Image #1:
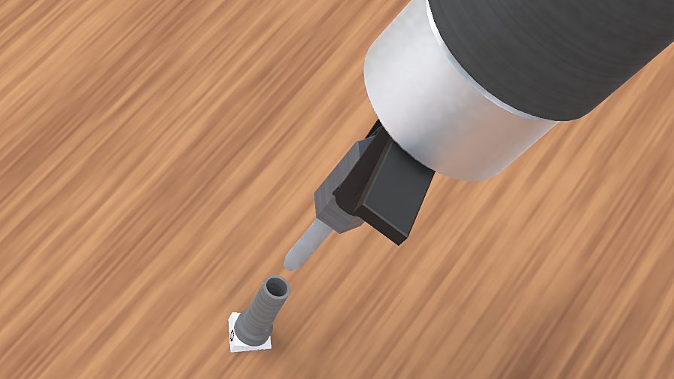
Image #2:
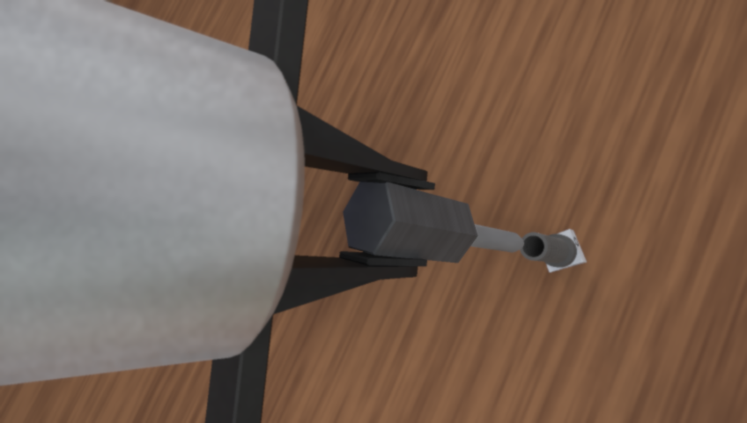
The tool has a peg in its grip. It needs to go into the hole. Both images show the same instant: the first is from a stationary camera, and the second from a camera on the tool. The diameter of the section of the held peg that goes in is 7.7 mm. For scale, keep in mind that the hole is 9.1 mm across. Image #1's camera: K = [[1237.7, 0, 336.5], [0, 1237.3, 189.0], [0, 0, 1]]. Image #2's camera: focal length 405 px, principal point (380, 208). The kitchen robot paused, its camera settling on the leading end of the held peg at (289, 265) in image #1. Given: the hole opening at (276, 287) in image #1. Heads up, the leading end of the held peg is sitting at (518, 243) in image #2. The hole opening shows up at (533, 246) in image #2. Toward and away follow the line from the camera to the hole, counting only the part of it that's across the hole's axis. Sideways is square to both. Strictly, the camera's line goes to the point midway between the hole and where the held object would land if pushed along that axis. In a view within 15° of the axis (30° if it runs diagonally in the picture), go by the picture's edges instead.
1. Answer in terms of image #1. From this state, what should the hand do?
Tilt the peg's back end 6.6 degrees left, pivoting on its tip. Then slide it straight in.
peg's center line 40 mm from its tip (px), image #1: (333, 214)
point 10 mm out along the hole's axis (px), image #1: (284, 273)
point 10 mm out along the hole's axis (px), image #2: (524, 244)
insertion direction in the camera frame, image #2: [0.65, 0.13, 0.75]
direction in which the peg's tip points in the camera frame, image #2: [0.73, 0.15, 0.67]
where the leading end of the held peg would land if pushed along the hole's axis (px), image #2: (533, 246)
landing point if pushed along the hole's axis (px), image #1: (276, 287)
